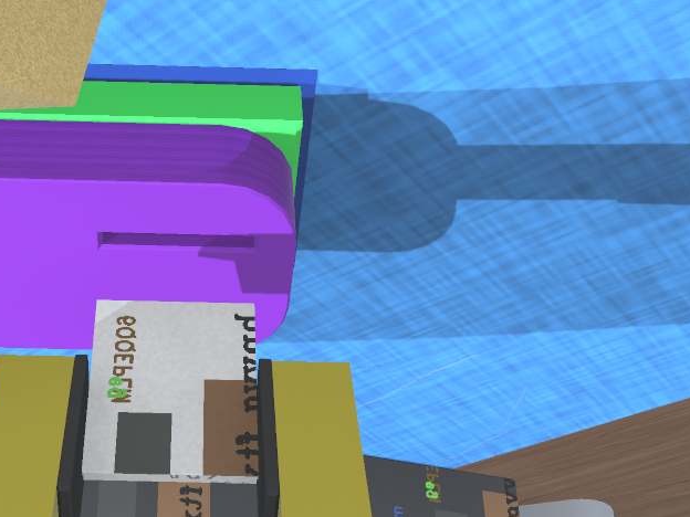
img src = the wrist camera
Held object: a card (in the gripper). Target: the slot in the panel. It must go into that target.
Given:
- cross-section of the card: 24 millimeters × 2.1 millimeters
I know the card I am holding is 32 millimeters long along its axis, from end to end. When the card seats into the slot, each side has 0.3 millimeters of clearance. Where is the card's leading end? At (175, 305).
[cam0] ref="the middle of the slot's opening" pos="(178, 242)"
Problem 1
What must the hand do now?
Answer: It's lined up and straight, so push it straight in.
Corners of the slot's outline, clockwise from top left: (101, 234), (255, 238), (254, 250), (101, 246)
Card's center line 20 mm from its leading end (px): (172, 408)
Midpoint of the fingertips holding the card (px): (172, 390)
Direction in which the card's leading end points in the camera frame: [0.02, -0.78, 0.63]
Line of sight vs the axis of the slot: 44 degrees
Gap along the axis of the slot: 13.9 mm
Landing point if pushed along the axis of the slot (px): (178, 241)
